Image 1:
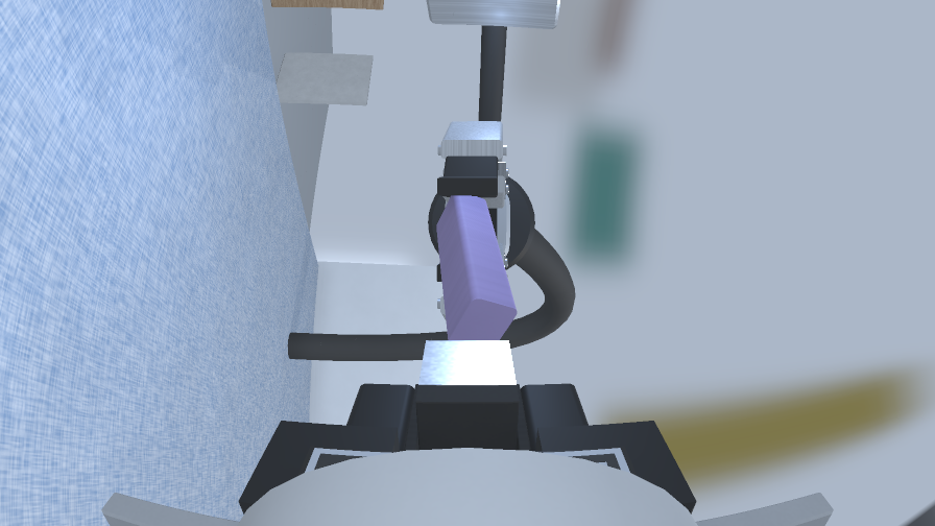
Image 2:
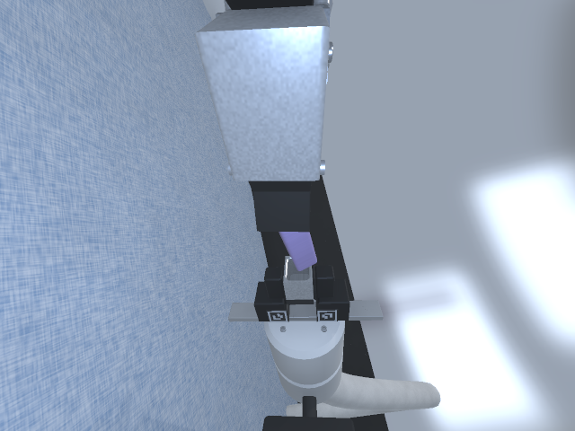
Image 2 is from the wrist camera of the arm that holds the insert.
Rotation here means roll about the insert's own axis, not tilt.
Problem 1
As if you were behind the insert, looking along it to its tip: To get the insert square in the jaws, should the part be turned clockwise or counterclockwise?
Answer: Clockwise
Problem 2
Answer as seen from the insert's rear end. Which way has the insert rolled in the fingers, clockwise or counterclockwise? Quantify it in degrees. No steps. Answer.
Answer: Counterclockwise, 21°
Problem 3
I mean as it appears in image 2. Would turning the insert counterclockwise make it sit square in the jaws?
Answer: No
